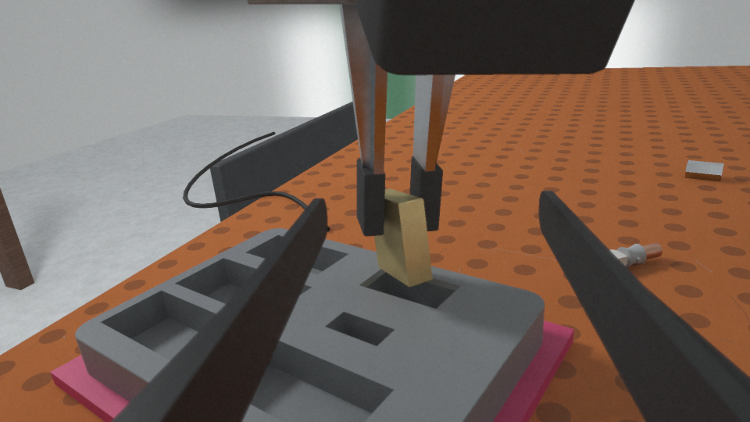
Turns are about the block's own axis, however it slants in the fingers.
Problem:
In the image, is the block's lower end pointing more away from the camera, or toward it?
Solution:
Away
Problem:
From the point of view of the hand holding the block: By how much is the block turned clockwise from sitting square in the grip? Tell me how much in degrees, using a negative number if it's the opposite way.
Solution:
-12.7
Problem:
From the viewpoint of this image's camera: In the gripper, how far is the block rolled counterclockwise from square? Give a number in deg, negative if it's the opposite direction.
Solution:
+12.7
